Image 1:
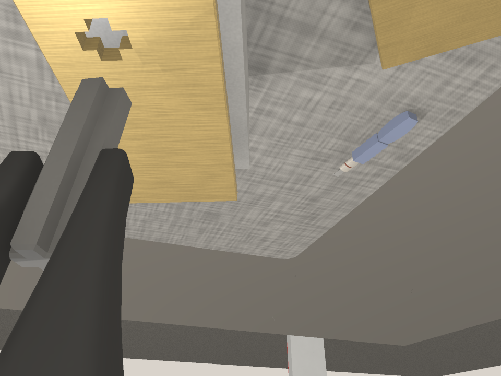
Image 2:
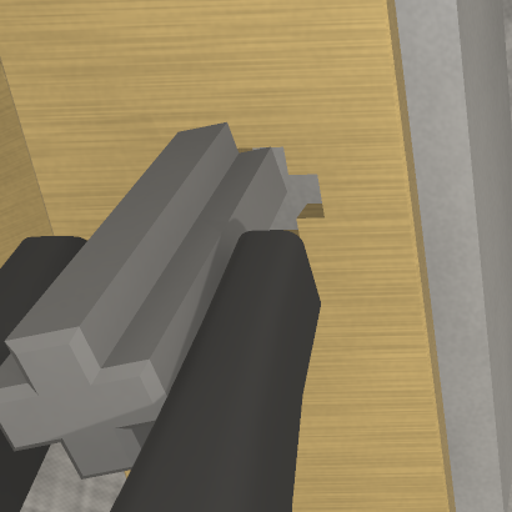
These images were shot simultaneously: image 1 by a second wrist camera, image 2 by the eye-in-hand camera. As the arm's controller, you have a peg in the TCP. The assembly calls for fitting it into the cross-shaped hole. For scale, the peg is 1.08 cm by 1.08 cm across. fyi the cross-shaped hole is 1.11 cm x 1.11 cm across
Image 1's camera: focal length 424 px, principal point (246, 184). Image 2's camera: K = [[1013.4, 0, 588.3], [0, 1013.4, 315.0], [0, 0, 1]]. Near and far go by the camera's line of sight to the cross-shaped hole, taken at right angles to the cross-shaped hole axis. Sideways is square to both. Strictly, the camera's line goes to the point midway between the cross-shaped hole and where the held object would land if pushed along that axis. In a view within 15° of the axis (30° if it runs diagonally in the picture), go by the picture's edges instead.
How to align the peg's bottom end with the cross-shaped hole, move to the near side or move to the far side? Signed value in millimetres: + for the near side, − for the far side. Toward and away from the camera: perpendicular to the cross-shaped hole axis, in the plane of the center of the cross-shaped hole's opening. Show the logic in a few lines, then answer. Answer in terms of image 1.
Image 1: tip at (105, 95), cross-shaped hole at (104, 40)
Image 2: tip at (225, 178), cross-shaped hole at (269, 197)
Let g be the gap along the axis, d the offset away from image 1's camera, and s the offset to the right in image 1
s ≈ 2.8 mm
In image 1 it looks 10.7 mm out along the axis: 0.67 g + 0.74 d - 0.02 s = 10.7
In image 2 it looks 1.1 mm out along the axis: 0.46 g - 0.85 d + 0.27 s = 1.1
Solving: g = 10.3 mm, d = 5.2 mm
=> 5.2

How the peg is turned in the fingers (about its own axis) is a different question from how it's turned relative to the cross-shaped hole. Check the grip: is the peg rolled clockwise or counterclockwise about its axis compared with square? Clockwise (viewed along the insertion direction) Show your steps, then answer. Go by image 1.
Across its tip, its midline runs from (85, 96) to (125, 93)
Square in the fingers, that would run from (83, 94) to (126, 95)
So it's rolled about 8° counterclockwise
=> Counterclockwise

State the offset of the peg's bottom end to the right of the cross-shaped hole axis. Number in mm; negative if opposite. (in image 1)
2.8

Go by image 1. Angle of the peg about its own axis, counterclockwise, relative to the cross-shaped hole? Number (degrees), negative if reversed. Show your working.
Across its tip, its midline runs from (85, 96) to (125, 93)
Matched to the cross-shaped hole, that would run from (83, 94) to (126, 95)
So it's rolled about 8° counterclockwise
=> 8

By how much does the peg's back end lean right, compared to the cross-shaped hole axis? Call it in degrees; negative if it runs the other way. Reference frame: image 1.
-5

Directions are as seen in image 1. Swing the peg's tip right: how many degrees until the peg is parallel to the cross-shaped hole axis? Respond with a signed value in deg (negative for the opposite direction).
-5

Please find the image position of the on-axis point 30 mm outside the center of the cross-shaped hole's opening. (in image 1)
(75, 153)

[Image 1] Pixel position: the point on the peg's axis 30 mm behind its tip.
(58, 216)

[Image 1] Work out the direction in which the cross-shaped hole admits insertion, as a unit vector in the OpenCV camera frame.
[0.00, -0.85, 0.53]

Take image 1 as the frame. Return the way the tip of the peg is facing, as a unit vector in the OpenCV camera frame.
[0.08, -0.82, 0.56]

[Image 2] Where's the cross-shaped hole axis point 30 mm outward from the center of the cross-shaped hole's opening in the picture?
(159, 330)

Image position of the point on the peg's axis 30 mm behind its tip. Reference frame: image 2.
(122, 340)

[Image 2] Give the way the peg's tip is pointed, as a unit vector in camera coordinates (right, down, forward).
[-0.07, -0.49, 0.87]

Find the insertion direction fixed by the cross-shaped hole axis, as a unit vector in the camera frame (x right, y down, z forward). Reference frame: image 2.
[0.02, -0.46, 0.89]

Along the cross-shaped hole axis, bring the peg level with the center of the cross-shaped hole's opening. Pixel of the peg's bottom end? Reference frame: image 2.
(258, 144)

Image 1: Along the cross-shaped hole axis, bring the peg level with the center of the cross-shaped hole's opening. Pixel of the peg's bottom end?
(112, 61)

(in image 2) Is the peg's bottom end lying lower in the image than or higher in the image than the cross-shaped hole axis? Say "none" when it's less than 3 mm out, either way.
Higher

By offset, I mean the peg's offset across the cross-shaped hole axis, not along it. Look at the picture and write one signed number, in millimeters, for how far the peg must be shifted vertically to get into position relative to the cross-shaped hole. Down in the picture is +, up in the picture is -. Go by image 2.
+5.9 mm
